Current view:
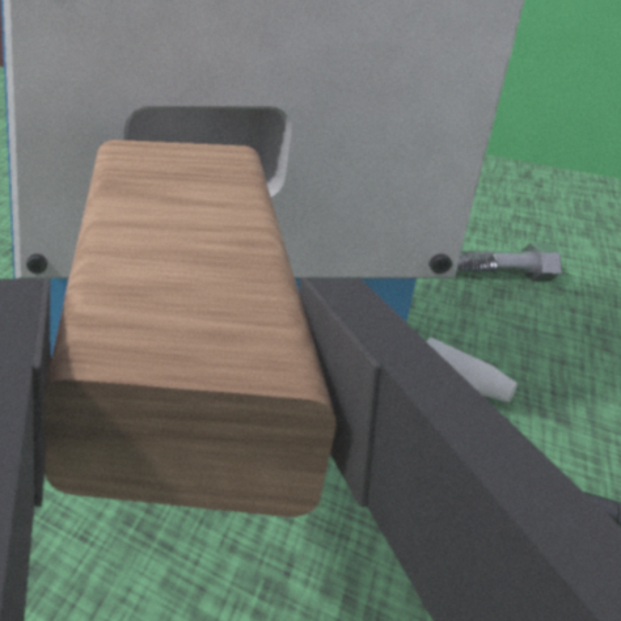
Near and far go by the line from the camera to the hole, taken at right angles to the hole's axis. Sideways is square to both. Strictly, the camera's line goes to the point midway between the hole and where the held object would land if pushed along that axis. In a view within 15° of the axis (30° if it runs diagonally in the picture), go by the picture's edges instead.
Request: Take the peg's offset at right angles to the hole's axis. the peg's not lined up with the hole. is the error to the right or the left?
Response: to the left
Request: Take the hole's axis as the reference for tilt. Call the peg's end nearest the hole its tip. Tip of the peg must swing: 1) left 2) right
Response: 1
